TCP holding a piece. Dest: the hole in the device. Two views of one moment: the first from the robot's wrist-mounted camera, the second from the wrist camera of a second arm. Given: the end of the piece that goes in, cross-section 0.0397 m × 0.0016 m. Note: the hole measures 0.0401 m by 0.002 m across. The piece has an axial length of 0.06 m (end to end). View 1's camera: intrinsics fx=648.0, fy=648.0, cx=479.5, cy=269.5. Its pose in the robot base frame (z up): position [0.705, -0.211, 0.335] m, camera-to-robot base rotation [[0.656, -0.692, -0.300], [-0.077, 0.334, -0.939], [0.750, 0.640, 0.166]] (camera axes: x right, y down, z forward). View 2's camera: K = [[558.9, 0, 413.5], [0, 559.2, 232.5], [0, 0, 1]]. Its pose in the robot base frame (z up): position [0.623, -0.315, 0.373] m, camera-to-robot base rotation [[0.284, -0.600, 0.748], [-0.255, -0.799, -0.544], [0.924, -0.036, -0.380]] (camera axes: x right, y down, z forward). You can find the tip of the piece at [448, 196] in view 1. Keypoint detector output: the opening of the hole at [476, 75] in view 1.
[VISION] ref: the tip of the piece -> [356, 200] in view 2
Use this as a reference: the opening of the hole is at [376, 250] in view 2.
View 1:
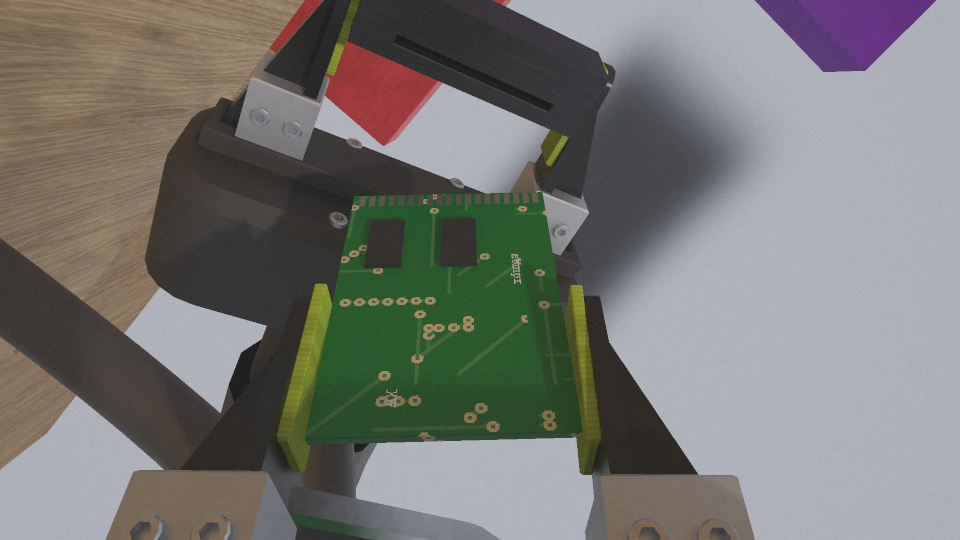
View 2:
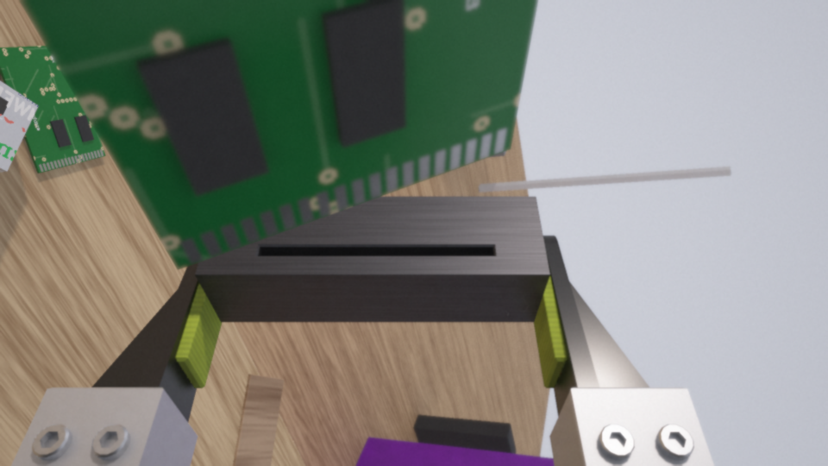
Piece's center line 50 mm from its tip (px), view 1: [445, 384]
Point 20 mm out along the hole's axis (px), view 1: [478, 117]
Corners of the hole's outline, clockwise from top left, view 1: [396, 35], [552, 105], [548, 112], [393, 43]
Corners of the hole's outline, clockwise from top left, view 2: [259, 245], [493, 245], [494, 255], [257, 255]
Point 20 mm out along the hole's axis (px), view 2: [368, 166]
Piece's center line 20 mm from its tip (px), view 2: [336, 42]
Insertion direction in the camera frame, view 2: [0.00, 0.62, 0.79]
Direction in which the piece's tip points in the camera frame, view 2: [0.00, 0.62, 0.79]
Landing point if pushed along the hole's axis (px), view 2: [371, 328]
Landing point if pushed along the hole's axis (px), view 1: [449, 127]

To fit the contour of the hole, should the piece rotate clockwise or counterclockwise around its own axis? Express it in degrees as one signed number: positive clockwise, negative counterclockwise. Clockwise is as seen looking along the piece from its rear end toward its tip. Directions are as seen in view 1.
26.3

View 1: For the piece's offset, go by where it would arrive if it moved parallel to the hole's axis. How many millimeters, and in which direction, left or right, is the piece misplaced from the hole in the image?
6 mm, left

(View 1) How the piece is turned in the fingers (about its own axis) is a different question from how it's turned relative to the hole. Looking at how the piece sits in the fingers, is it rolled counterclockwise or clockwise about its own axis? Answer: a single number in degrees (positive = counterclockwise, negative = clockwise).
0.1

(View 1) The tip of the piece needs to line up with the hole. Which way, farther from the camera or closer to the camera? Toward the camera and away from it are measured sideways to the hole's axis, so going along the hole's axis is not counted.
Closer

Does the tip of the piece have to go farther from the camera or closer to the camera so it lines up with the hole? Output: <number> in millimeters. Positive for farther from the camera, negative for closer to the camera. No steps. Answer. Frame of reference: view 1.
-13

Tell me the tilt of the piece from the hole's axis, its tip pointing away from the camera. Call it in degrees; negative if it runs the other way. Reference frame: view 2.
0.0

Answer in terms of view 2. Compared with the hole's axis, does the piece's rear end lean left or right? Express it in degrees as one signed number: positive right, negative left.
0.0

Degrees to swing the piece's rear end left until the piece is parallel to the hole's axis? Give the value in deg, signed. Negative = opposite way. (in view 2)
0.0
